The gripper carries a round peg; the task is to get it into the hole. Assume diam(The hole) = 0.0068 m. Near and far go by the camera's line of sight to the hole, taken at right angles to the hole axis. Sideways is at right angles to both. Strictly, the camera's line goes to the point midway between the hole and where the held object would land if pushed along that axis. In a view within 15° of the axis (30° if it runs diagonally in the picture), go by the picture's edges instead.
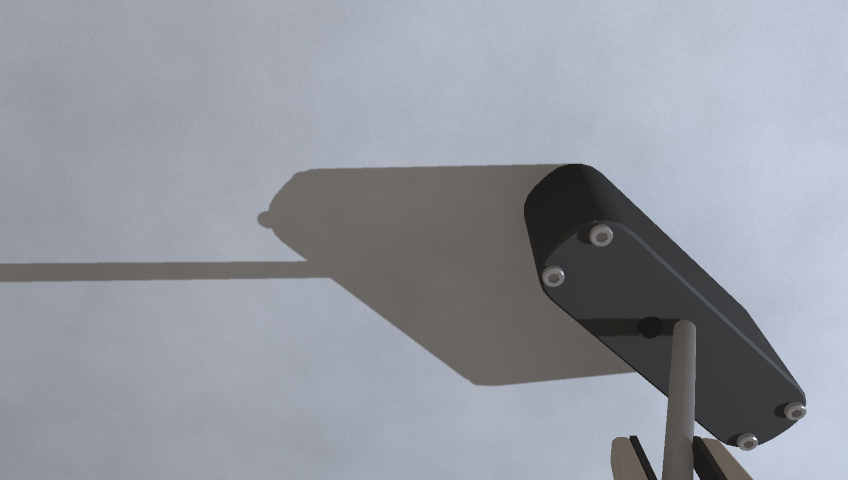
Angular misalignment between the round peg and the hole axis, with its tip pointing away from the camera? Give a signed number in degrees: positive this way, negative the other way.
14

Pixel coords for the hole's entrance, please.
x=650, y=327

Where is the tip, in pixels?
x=684, y=328

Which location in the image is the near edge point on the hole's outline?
x=644, y=317

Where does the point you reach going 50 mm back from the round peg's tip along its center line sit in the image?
x=678, y=454

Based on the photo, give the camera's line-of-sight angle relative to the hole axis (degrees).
38°

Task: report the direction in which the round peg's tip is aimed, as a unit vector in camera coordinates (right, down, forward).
[0.35, -0.36, 0.86]

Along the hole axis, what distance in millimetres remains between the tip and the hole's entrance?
1.0 mm

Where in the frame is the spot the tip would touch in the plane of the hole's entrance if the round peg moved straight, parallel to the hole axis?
x=683, y=326
